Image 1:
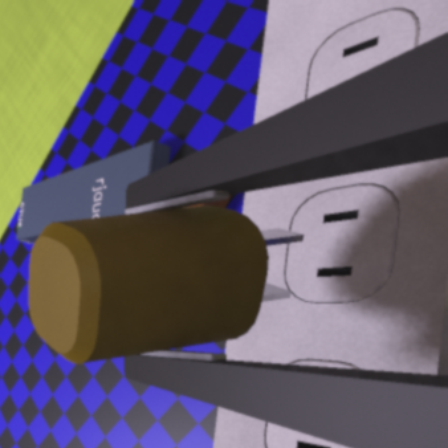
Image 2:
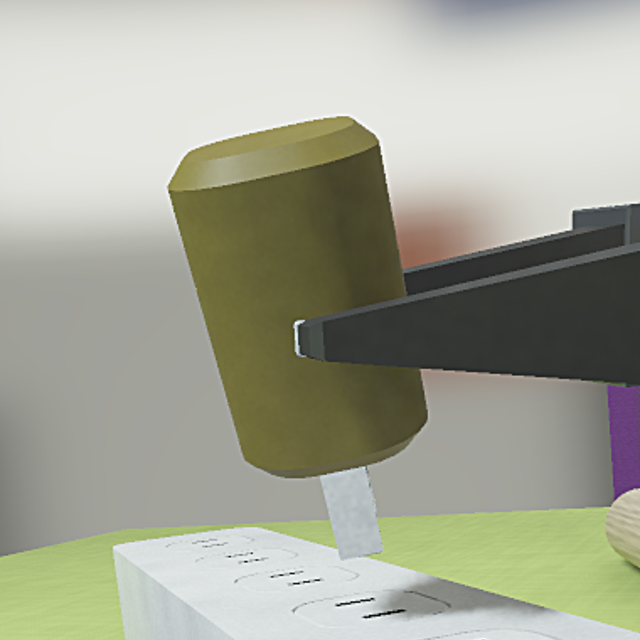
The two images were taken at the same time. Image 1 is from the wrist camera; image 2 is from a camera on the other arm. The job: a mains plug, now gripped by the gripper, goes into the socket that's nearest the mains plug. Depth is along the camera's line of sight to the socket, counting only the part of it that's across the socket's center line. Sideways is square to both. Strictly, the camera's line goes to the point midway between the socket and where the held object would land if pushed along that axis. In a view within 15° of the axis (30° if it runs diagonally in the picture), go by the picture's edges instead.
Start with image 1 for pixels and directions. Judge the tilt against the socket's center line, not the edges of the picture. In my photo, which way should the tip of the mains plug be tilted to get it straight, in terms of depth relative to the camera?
Away from the camera
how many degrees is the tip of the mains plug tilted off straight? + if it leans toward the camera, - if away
+5.1°
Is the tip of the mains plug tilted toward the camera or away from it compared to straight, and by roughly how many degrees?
Toward the camera, 5.1°
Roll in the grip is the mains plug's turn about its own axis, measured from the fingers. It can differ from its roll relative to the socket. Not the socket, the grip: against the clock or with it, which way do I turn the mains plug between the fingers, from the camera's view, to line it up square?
against
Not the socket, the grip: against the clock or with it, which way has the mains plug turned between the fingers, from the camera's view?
with
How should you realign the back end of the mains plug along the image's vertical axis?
Tilt it up
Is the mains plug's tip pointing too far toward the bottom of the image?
No
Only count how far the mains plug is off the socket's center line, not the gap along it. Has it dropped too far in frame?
Yes
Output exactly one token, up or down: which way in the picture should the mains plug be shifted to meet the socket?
up
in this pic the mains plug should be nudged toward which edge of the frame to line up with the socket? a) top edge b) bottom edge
a
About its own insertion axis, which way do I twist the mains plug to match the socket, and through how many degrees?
Counterclockwise, through 20.4 degrees.
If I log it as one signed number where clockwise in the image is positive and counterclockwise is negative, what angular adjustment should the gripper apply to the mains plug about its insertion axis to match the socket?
-20.4°
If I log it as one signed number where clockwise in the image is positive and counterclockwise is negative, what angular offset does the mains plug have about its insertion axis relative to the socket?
20.4°
